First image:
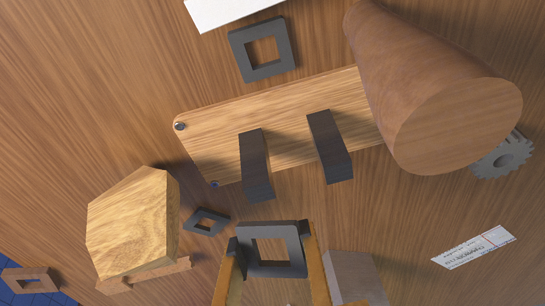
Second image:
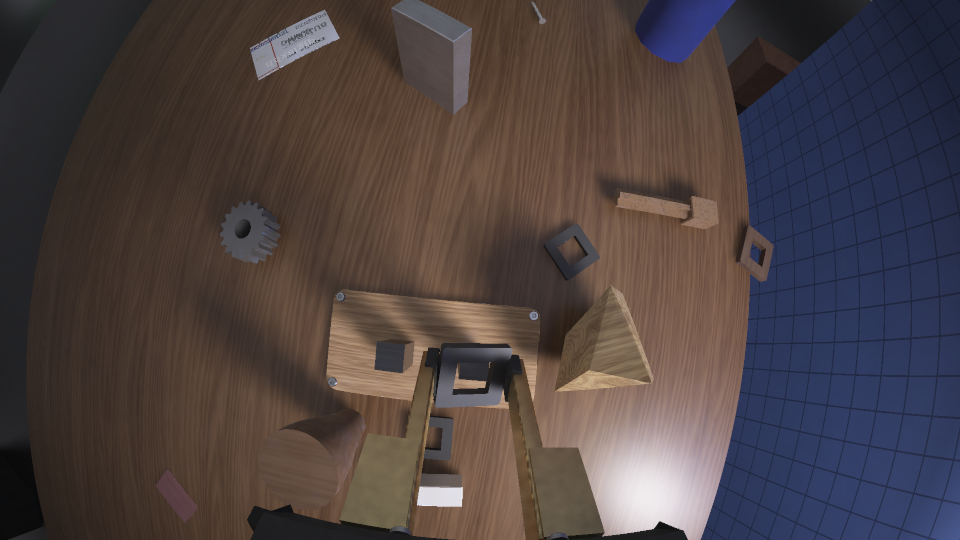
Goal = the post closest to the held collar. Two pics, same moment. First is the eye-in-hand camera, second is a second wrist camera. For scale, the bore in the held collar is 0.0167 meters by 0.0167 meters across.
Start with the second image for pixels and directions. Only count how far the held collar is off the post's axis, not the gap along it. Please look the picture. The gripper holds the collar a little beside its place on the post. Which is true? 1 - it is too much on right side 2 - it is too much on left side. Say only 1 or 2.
2
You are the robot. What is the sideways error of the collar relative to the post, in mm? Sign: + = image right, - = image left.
-3.6 mm
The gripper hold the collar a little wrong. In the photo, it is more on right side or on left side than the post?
Left side
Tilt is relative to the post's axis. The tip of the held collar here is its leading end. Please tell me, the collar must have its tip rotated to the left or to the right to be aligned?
To the right.
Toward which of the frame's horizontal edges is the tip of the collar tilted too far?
Toward the top edge
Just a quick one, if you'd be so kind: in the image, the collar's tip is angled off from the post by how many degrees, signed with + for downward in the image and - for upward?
-26°
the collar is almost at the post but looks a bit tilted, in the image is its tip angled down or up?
its tip is angled up.
